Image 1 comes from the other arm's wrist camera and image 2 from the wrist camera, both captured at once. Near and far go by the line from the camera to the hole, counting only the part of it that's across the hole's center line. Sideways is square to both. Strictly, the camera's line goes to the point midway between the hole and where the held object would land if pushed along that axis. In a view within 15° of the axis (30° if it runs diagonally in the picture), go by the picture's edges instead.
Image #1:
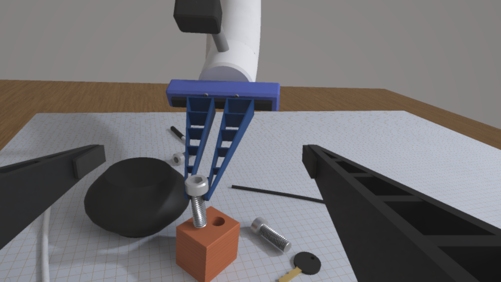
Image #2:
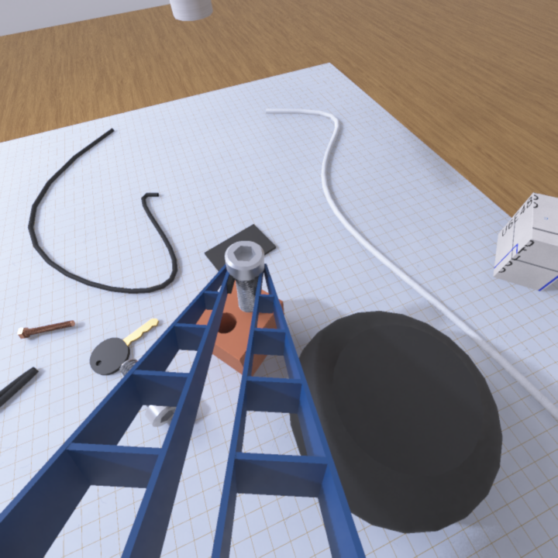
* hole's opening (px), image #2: [225, 322]
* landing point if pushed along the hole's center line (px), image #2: [249, 307]
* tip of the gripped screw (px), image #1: [200, 223]
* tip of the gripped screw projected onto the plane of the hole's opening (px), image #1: [200, 226]
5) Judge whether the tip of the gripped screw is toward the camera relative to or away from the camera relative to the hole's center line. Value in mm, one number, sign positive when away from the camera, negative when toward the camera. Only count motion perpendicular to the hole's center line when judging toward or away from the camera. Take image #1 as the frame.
-7.8
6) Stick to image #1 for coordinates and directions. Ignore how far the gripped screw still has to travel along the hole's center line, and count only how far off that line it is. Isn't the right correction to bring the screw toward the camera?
No
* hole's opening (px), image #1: [217, 221]
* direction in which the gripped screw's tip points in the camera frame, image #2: [-0.04, 0.60, 0.80]
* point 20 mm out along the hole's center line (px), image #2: [217, 307]
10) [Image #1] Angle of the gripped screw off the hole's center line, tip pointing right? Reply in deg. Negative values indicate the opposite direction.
6
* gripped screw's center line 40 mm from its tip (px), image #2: [245, 260]
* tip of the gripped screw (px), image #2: [248, 304]
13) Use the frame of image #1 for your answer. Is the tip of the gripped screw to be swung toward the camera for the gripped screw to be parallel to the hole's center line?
yes
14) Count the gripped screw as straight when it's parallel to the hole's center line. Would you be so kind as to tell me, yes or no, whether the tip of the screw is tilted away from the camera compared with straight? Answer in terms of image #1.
Yes
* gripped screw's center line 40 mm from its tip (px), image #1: [196, 185]
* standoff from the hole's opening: 3.3 mm
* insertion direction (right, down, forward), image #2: [0.05, 0.54, 0.84]
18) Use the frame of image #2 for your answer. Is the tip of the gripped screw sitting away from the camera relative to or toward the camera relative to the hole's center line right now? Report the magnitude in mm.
away, 3.9 mm
